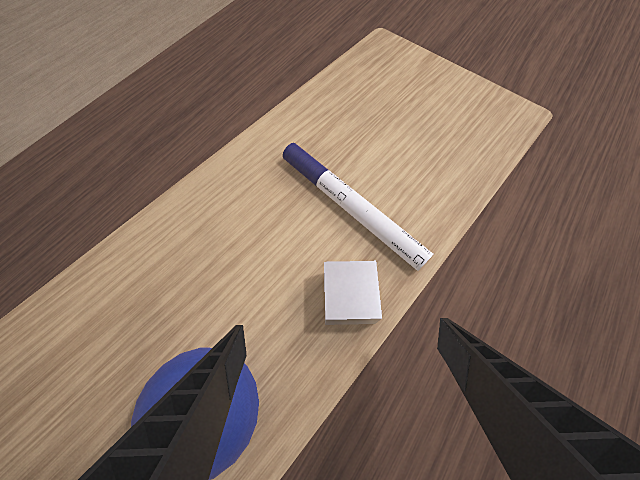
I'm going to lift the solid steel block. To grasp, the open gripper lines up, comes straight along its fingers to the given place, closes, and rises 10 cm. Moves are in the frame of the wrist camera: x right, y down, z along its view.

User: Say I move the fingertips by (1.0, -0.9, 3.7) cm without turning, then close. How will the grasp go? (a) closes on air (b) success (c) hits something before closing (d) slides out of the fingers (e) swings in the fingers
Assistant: b

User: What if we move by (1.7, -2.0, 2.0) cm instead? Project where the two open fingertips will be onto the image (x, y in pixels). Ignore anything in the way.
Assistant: (284, 292) and (453, 286)

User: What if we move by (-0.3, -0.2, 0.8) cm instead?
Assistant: (242, 330) and (425, 323)
